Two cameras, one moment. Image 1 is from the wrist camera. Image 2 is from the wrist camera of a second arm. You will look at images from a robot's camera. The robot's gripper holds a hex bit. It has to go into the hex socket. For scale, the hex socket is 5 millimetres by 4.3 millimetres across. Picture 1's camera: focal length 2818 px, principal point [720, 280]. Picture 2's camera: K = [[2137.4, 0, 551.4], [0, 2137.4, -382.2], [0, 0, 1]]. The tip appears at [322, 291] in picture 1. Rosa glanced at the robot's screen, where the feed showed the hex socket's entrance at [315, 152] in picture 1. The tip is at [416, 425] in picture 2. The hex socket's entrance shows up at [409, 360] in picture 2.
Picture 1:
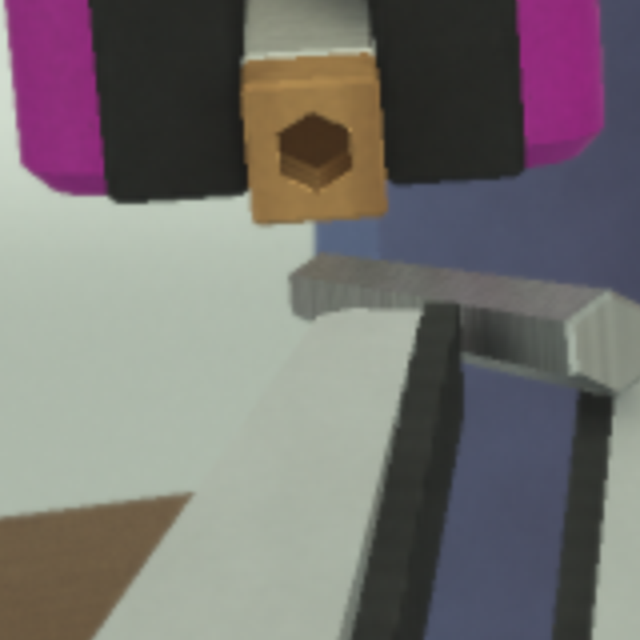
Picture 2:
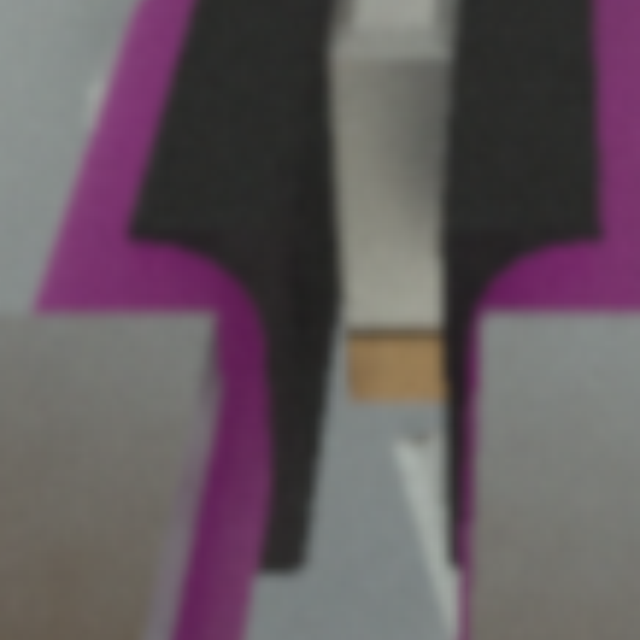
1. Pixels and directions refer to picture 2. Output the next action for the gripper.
Tilt the hex bit's rear end 13 deg left and 16 deg to the far side, pivoting on its tip. Move the hex bit 4.9 mm to the near side. Then slide it straight in.
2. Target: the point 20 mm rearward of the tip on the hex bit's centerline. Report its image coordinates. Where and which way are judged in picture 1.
[417, 308]
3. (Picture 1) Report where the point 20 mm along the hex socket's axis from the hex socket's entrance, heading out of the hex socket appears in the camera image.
[319, 251]
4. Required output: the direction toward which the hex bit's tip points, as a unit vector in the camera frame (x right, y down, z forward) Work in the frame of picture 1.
[-0.37, -0.04, 0.93]
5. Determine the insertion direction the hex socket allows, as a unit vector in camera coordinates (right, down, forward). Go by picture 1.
[-0.15, -0.31, 0.94]
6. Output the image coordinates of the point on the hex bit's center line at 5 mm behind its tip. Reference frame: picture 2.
[433, 481]
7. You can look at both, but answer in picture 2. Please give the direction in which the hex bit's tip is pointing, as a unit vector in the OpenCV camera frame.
[-0.24, -0.95, -0.20]
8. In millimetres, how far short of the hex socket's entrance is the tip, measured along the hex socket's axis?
11.9 mm
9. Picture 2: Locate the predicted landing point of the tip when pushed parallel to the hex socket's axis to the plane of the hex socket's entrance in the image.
[412, 310]
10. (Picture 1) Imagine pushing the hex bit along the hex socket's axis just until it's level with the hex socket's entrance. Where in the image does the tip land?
[319, 230]
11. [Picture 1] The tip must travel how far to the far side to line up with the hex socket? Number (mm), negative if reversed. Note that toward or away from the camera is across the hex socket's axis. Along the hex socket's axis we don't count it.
-4.9
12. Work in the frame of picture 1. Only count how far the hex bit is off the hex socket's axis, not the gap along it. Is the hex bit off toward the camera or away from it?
away
